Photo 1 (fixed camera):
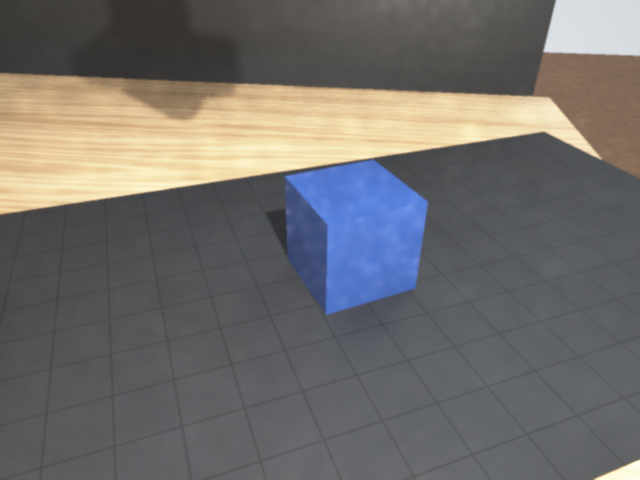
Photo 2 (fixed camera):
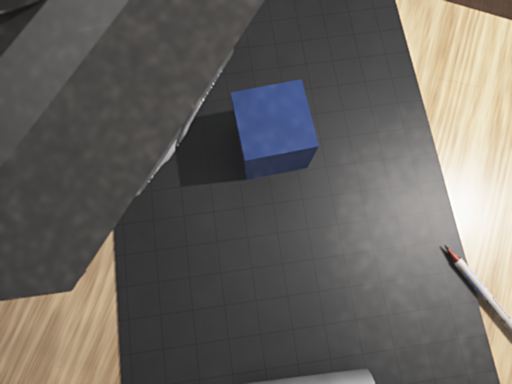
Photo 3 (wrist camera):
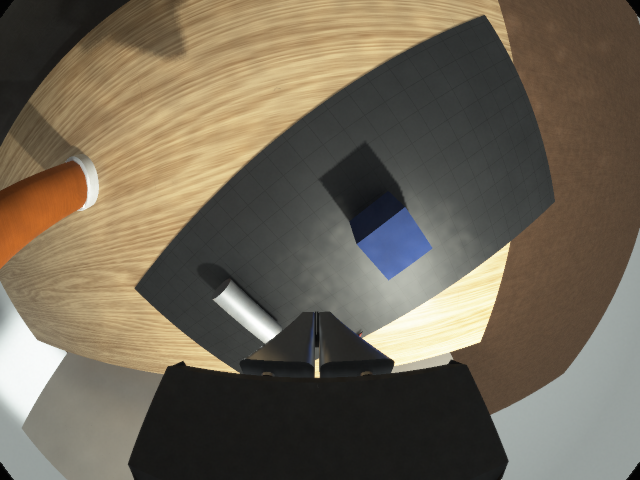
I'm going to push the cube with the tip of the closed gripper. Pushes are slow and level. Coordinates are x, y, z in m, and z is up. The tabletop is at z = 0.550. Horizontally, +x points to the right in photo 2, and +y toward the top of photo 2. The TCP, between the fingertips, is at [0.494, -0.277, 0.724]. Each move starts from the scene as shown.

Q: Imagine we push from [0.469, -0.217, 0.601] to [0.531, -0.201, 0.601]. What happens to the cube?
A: It slides, and turns clockwise by about 25° (seen from above).

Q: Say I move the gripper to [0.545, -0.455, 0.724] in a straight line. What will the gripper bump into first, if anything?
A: Nothing

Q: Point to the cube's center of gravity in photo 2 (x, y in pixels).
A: [272, 133]
